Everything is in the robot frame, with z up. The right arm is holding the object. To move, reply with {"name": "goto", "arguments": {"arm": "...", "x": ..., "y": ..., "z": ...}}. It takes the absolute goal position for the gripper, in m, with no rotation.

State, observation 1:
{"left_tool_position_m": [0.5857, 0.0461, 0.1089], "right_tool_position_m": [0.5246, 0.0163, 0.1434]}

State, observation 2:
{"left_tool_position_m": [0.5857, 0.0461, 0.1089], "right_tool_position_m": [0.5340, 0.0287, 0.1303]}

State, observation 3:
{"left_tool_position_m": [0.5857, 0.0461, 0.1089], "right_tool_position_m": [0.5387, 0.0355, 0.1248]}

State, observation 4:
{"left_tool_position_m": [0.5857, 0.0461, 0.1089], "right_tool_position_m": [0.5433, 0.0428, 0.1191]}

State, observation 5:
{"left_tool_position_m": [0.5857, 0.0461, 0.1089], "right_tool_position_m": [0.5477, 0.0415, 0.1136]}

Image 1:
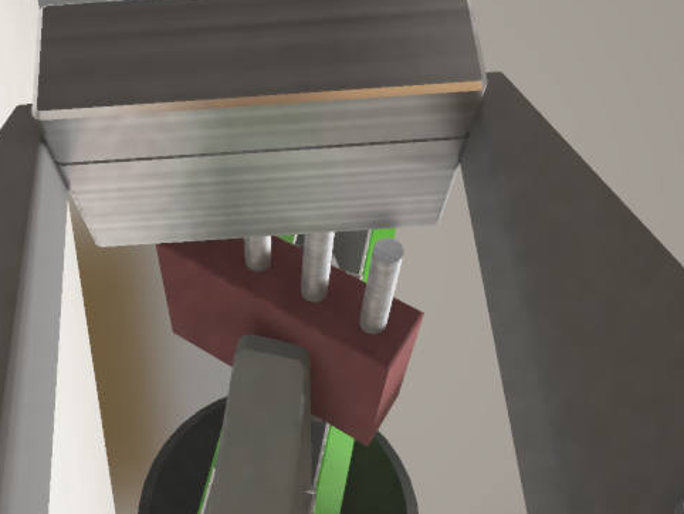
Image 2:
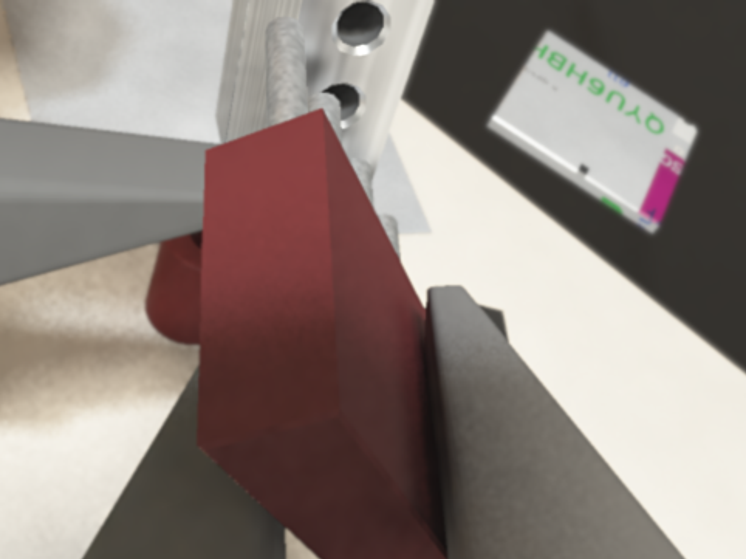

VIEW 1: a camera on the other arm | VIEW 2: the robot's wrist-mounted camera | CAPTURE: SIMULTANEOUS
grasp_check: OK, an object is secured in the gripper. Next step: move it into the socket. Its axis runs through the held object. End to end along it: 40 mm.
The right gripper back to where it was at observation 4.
{"name": "goto", "arguments": {"arm": "right", "x": 0.5433, "y": 0.0428, "z": 0.1191}}
